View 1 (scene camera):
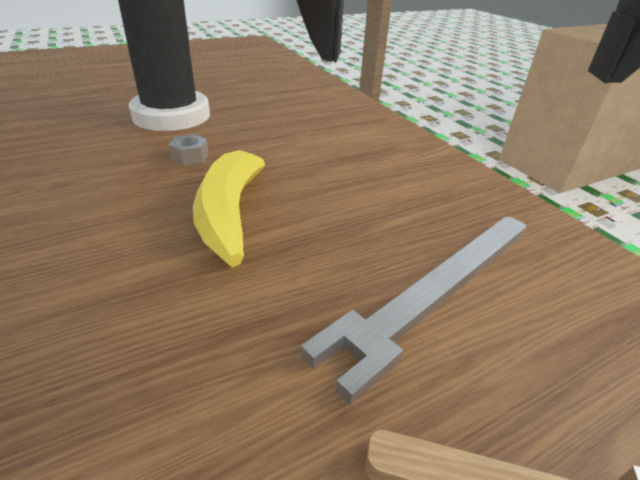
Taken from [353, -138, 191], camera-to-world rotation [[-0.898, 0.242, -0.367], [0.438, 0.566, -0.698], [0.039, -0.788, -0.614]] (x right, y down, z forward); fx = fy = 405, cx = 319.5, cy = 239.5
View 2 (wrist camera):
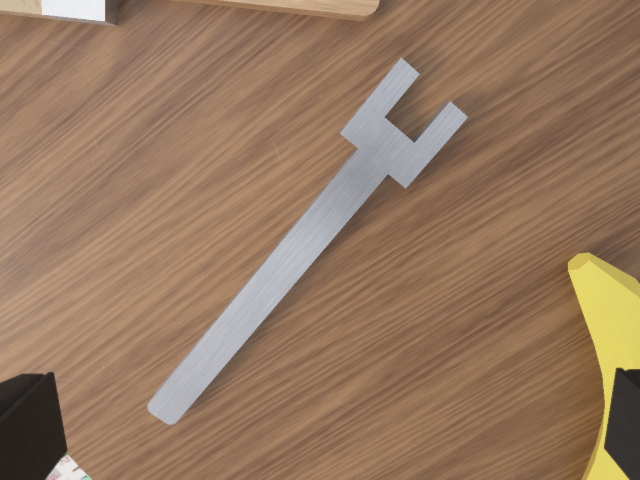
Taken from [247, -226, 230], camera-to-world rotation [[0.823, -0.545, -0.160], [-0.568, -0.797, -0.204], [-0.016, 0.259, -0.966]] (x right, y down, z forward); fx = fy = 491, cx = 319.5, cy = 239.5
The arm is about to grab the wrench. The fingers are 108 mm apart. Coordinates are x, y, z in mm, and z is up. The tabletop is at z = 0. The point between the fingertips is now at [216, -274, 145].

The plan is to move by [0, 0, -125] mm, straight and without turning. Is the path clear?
Yes
